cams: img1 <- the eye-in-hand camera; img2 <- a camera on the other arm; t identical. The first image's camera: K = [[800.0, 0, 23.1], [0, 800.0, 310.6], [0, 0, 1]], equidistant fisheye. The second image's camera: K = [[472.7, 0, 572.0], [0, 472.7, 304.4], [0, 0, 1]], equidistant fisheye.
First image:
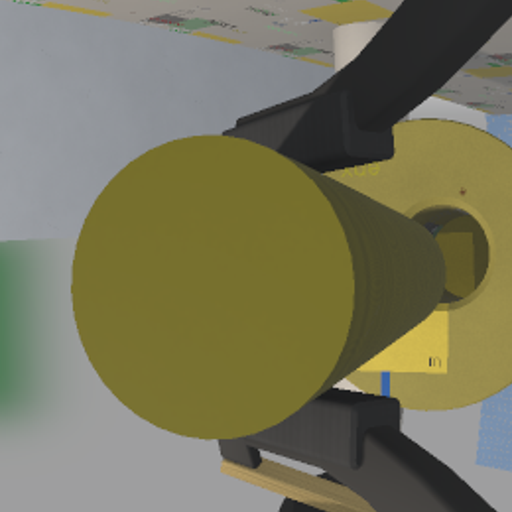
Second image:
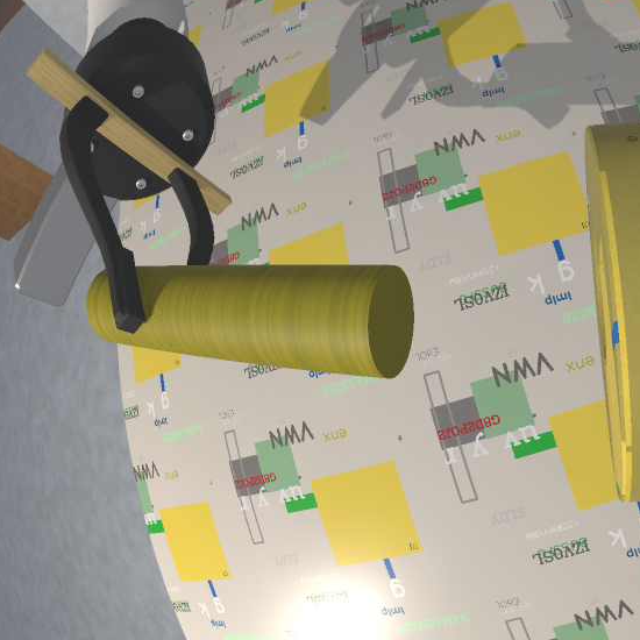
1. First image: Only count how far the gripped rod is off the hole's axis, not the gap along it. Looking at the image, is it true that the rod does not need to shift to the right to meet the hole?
No

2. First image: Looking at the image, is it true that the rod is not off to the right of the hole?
Yes

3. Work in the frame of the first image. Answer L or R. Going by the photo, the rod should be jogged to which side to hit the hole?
R

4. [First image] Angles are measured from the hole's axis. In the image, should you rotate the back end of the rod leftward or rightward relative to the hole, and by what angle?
Leftward, 7°

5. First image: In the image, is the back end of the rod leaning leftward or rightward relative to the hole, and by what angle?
Rightward, 7°

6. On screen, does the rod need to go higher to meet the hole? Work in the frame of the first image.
Yes

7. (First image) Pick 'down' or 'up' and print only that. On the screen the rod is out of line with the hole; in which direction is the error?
down

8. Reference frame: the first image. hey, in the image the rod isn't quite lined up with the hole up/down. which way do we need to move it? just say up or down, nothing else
up
